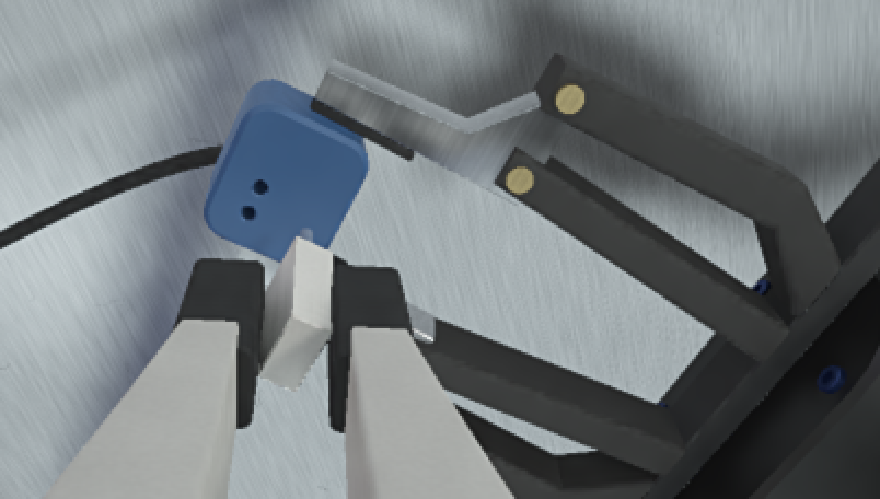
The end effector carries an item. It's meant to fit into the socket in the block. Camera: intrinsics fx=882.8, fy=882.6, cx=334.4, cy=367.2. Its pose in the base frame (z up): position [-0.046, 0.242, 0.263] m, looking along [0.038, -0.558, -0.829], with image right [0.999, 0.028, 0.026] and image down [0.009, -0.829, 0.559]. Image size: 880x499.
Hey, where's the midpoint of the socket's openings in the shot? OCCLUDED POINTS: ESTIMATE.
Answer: [254, 201]

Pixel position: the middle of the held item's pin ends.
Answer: [298, 246]

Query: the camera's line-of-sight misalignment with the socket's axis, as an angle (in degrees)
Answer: 22°

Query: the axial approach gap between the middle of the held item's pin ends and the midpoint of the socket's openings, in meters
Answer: 0.012 m

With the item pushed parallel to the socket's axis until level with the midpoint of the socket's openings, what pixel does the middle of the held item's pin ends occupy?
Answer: [298, 217]

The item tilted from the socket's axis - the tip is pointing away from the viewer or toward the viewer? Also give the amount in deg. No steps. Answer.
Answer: toward, 3°

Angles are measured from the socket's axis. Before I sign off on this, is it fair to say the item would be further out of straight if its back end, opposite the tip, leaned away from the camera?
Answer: Yes

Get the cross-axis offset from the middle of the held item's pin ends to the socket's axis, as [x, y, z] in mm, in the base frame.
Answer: [-7.7, 2.9, 0.0]

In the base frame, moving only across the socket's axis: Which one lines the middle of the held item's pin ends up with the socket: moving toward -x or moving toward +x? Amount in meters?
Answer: -x, 0.008 m

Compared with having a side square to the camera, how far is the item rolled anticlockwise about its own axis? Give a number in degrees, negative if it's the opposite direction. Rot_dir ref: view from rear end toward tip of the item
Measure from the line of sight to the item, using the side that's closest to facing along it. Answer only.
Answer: -25

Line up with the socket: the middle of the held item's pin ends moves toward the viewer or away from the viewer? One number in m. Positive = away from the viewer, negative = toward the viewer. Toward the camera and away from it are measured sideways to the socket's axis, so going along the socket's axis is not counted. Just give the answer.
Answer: -0.002

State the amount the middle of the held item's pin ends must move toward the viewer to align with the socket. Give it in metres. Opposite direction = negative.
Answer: 0.002

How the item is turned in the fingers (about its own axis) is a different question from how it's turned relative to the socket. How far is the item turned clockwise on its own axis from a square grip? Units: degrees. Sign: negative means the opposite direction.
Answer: 25

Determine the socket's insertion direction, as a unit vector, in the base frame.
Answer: [-0.01, -0.03, -1.00]

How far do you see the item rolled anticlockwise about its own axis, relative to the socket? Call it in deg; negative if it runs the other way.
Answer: -2

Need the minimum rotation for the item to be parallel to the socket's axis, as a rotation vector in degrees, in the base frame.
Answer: [-3, 1, 0]

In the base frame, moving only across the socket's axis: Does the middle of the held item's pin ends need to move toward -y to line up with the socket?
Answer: no
